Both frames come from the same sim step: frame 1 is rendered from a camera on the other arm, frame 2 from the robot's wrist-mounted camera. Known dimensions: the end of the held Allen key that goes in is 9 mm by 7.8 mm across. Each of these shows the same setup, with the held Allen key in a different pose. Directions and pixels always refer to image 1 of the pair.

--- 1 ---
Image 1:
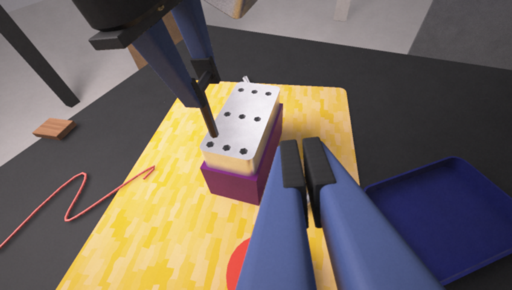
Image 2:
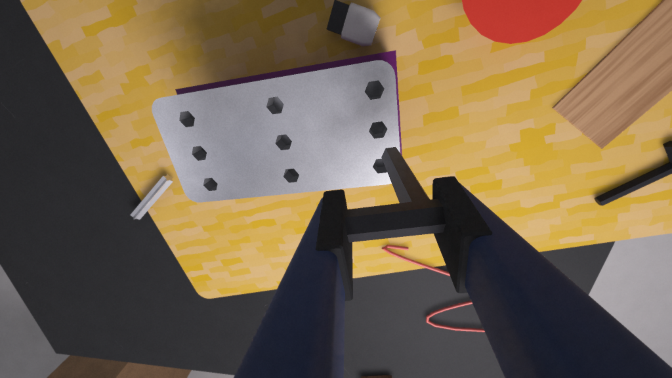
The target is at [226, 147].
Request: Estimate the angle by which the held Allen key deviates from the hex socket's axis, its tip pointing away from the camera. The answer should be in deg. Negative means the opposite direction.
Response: +4
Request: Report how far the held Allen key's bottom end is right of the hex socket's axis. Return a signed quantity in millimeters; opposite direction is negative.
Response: -8.6
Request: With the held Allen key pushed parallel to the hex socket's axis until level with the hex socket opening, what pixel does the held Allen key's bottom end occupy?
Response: [218, 149]

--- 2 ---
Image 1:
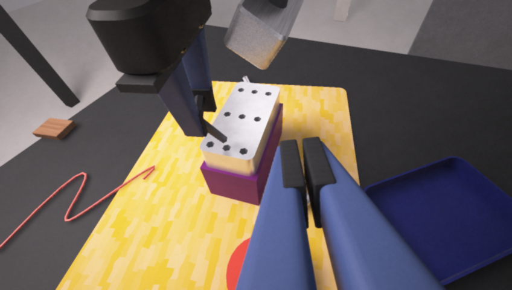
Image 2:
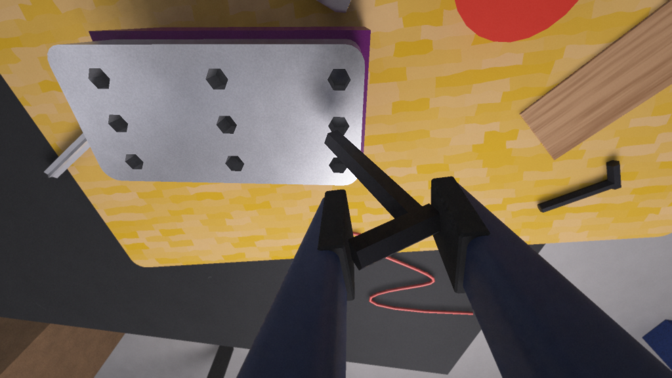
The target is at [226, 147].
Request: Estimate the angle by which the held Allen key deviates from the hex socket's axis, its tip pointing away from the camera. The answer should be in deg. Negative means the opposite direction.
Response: +21
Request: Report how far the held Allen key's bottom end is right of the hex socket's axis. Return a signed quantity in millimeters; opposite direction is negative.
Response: -0.6
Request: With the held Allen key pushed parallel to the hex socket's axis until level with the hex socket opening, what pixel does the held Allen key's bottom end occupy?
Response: [225, 146]

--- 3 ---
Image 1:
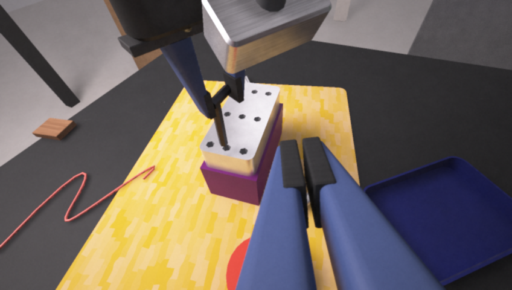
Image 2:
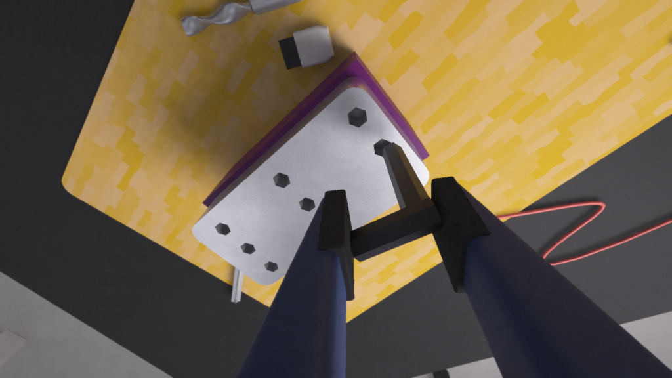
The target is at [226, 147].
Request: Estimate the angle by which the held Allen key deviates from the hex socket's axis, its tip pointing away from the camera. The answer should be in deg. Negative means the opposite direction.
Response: +4
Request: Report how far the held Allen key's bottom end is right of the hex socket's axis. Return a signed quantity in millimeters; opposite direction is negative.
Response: -1.8
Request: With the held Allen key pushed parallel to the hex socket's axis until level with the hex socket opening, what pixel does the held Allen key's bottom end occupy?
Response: [225, 150]

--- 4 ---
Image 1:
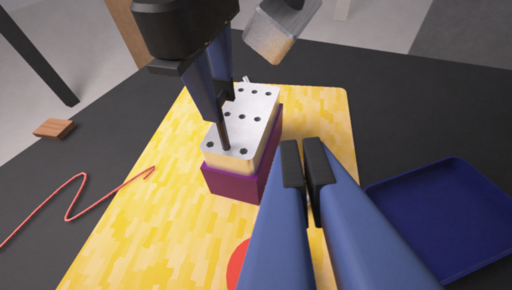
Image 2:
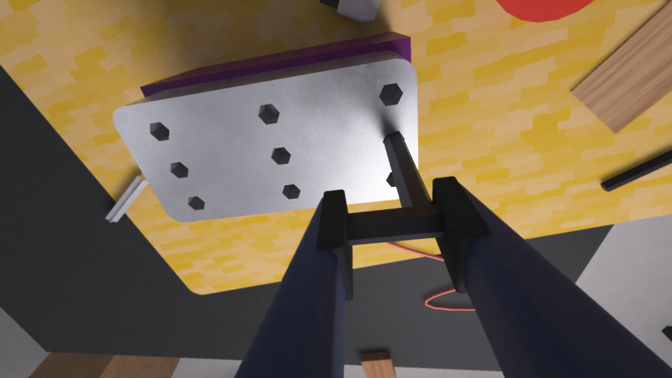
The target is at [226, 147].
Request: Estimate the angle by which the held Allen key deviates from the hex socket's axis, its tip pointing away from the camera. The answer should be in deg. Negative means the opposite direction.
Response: 0
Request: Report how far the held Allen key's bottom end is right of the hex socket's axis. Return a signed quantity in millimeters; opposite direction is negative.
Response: 0.0
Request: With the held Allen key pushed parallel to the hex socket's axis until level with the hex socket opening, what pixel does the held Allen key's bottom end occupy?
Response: [226, 147]

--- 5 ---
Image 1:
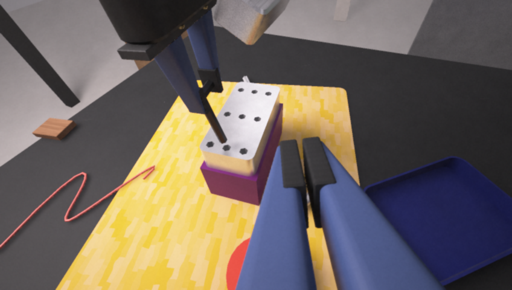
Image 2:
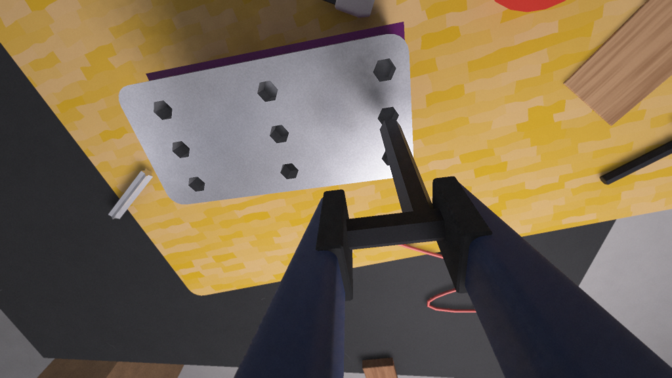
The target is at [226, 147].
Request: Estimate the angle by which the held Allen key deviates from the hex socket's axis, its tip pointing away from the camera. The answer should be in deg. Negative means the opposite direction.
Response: -5
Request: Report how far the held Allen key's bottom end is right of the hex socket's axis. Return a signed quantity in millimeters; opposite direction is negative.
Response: -1.3
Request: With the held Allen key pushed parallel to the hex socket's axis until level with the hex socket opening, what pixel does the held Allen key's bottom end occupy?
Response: [225, 147]
